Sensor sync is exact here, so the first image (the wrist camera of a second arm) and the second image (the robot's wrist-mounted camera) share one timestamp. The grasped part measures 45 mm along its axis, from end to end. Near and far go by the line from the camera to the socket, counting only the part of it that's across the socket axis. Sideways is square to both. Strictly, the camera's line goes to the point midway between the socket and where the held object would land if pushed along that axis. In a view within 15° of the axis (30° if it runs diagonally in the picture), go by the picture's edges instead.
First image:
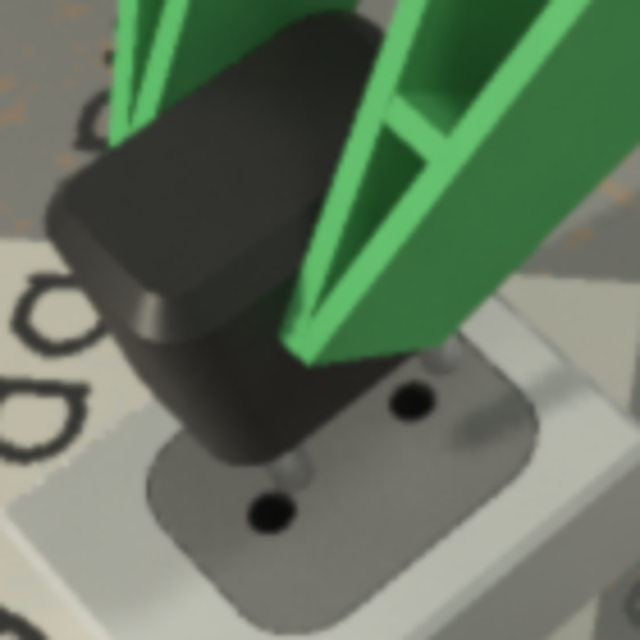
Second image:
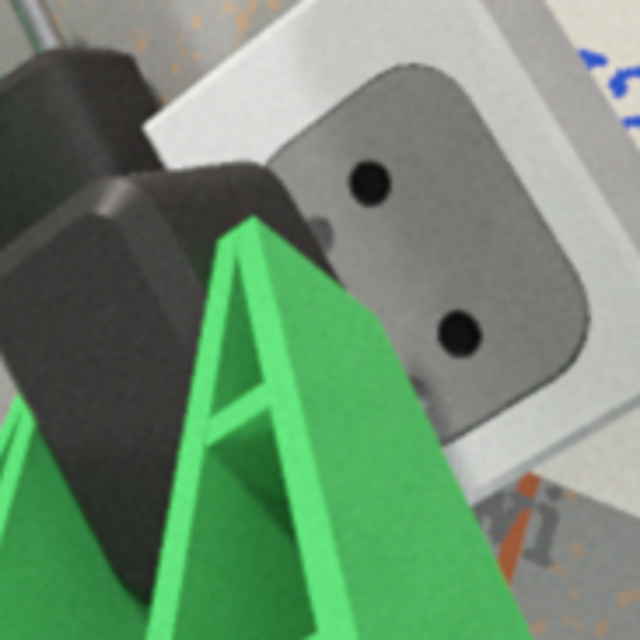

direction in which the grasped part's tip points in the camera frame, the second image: [0.44, -0.05, 0.89]
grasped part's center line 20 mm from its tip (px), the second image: (269, 347)
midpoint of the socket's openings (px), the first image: (343, 456)
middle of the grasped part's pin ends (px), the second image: (364, 313)
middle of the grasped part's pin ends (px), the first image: (369, 417)
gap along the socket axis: 0.94 cm
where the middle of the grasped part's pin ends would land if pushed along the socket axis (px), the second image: (402, 300)
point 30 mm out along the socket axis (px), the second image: (280, 298)
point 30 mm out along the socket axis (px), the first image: (268, 304)
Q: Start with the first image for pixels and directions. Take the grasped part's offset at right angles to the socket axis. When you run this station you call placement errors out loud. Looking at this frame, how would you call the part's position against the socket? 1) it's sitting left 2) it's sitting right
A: 2
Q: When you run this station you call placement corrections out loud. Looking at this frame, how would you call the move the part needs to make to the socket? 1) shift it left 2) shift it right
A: 1
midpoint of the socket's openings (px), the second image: (414, 258)
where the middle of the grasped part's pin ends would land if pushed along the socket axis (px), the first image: (388, 460)
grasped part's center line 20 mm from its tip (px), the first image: (321, 312)
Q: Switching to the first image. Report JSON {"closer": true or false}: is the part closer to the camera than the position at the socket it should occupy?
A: {"closer": true}
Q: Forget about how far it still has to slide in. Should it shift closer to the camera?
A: No
